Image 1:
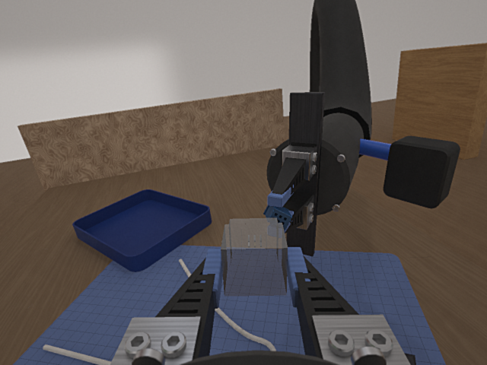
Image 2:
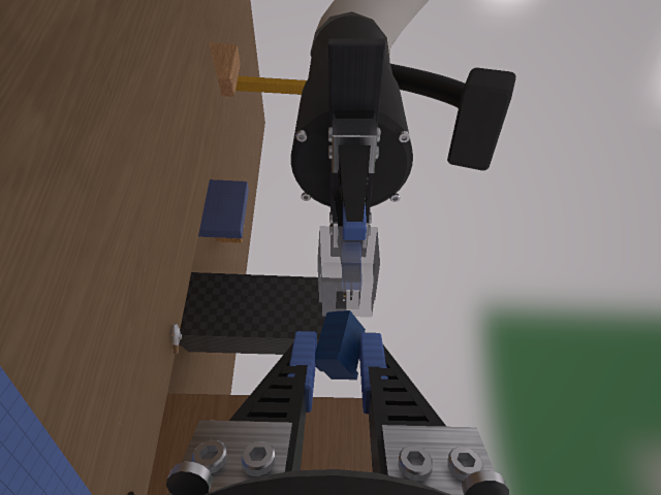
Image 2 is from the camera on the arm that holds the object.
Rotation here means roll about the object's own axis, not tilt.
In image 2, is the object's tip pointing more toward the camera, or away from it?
Away

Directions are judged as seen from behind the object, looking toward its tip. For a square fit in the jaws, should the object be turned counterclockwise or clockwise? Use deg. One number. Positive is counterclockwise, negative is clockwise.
-29

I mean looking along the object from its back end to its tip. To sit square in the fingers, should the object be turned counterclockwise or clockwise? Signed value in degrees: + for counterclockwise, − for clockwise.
-29
